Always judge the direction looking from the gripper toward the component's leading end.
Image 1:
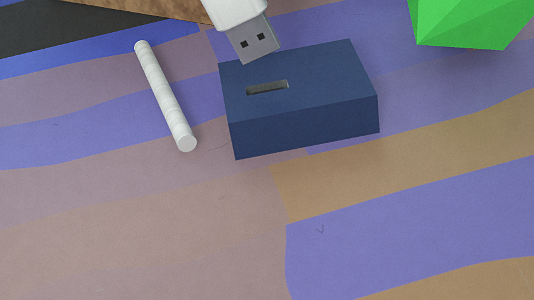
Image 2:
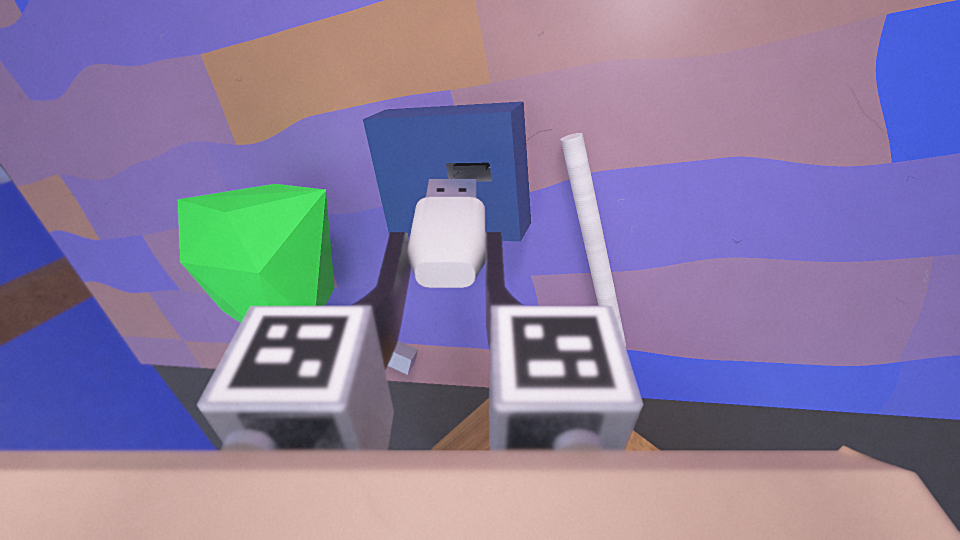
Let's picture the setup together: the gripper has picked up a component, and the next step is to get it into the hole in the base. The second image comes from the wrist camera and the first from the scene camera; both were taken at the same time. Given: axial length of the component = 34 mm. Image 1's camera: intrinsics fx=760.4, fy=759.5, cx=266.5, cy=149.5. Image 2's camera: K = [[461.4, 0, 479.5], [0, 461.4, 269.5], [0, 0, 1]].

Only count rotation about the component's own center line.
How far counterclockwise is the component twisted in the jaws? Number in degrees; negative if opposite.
0
